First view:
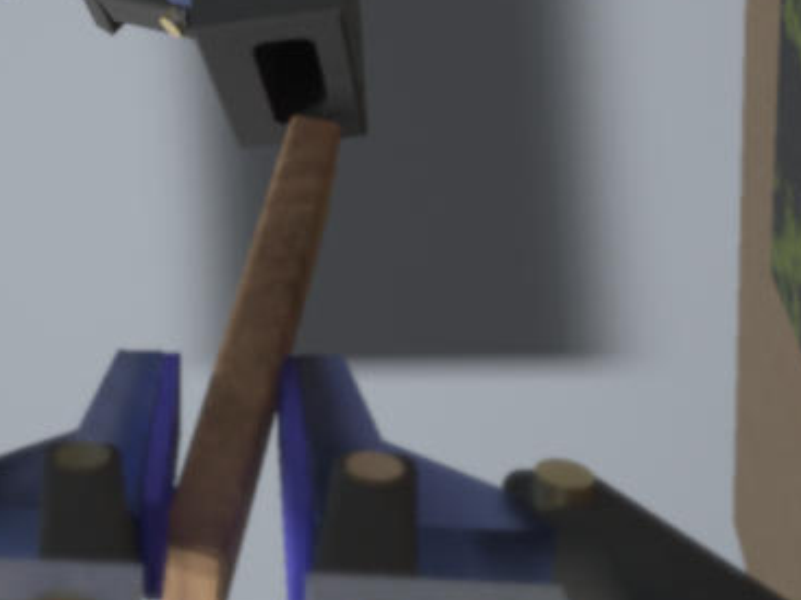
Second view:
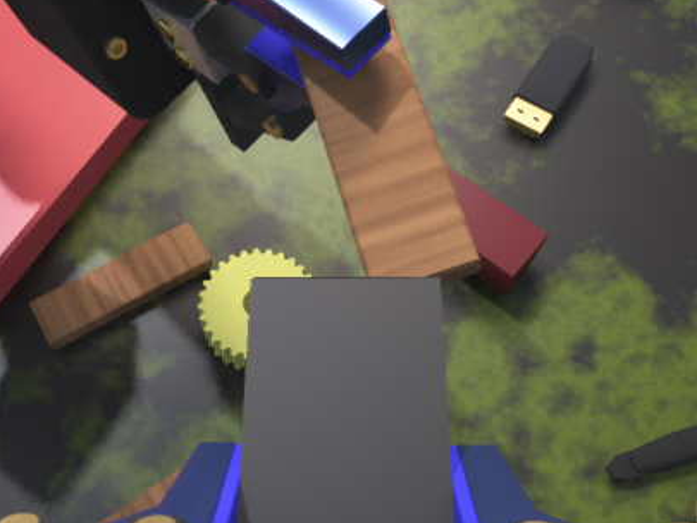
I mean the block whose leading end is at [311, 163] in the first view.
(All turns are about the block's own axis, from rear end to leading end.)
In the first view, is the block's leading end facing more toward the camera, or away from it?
Away
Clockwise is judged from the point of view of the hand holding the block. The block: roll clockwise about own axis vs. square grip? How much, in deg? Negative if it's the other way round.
2
